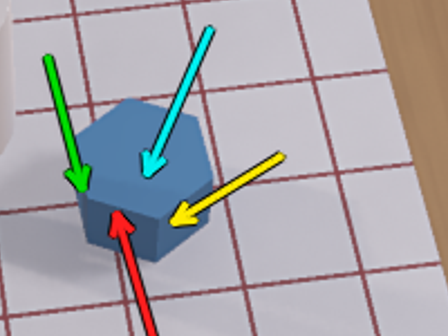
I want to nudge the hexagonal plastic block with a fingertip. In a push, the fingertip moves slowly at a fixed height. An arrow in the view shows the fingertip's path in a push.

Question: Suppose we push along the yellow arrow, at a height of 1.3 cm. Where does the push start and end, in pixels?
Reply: From (280, 156) to (174, 221)

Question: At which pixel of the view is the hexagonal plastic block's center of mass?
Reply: (141, 180)

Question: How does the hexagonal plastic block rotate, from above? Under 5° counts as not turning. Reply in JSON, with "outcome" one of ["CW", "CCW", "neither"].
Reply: {"outcome": "CW"}
